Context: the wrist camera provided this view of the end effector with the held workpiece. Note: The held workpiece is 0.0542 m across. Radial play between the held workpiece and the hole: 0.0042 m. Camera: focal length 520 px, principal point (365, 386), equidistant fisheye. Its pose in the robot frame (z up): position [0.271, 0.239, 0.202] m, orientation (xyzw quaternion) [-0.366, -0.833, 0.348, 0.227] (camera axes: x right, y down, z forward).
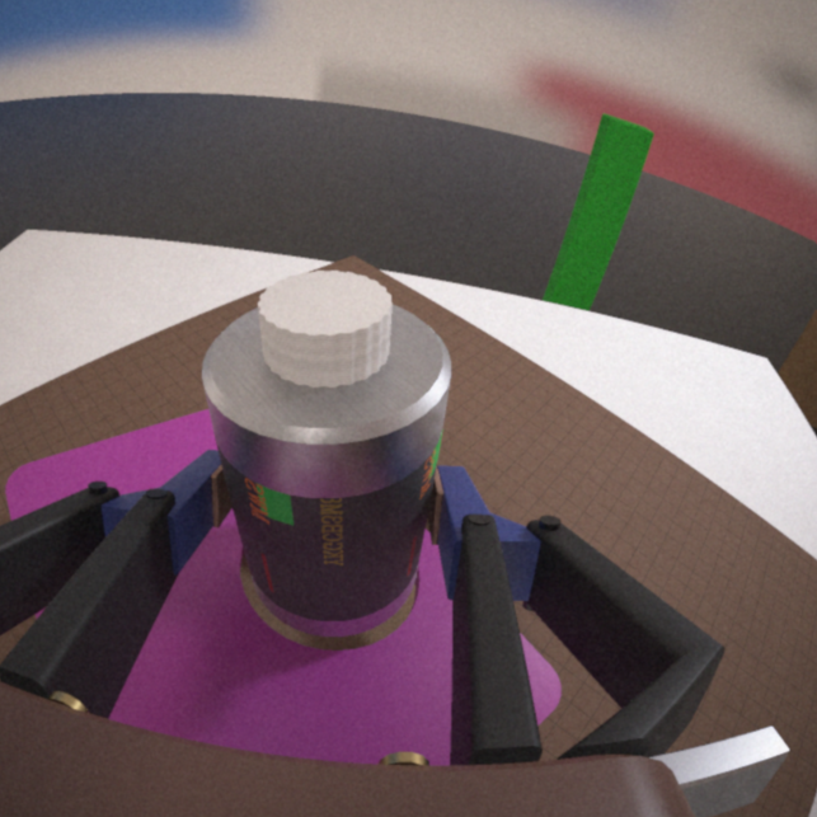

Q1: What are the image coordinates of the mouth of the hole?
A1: (331, 567)
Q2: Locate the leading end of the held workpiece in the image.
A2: (333, 565)
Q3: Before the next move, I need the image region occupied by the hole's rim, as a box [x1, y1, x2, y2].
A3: [240, 496, 419, 649]
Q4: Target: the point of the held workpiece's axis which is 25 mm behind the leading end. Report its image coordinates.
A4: (331, 520)
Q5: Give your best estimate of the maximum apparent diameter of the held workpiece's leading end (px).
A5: 152
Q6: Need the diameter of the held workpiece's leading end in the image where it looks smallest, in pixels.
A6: 126
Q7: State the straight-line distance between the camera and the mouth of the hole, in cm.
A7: 18.2 cm
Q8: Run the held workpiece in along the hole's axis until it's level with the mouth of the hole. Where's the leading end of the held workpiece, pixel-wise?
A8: (331, 575)
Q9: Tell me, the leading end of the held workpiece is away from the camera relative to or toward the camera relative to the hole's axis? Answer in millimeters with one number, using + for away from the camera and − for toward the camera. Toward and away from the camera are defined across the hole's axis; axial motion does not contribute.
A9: -3.4
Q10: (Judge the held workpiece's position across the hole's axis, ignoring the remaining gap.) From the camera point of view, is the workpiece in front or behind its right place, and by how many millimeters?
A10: In front, 3.4 mm
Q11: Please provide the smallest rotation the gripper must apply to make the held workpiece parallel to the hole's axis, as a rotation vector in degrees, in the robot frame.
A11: [-7, -5, 0]
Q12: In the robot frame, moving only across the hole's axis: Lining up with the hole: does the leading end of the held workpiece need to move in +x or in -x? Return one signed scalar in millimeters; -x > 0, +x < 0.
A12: 2.7
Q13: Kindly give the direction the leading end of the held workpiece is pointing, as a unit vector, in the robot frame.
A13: [-0.02, 0.11, -0.99]
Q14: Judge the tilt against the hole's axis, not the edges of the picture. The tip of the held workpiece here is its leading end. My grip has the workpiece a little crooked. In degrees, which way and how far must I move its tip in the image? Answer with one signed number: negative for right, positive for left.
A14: 9°
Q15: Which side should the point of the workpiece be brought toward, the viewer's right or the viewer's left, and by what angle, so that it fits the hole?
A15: The viewer's left, 9°
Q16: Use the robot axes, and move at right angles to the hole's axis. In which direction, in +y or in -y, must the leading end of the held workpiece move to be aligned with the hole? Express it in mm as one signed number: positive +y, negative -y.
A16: -2.2
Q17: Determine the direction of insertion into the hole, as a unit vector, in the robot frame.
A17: [0.07, -0.02, -1.00]
